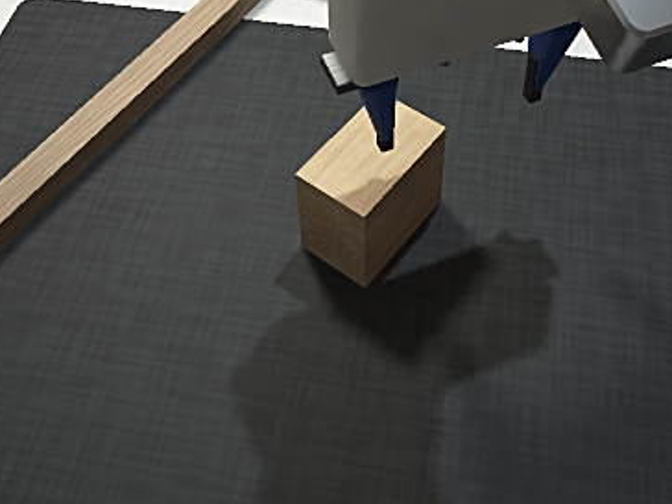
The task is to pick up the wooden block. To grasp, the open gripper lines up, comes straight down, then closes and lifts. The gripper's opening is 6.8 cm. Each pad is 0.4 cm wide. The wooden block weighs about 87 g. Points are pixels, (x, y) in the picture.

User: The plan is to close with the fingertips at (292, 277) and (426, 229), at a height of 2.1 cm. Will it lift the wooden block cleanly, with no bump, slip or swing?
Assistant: No
